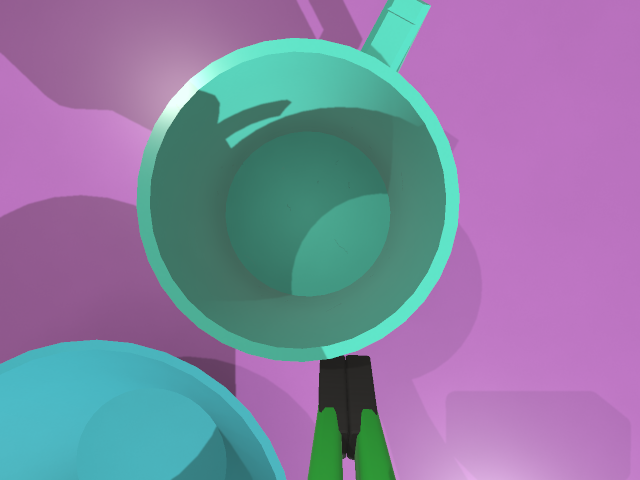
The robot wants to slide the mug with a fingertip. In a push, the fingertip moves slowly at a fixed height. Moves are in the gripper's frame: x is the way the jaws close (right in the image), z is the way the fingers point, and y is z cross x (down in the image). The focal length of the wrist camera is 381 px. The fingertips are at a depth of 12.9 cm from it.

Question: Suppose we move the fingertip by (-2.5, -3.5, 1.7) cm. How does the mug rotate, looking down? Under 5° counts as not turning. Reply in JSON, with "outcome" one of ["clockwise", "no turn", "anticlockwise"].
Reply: {"outcome": "clockwise"}
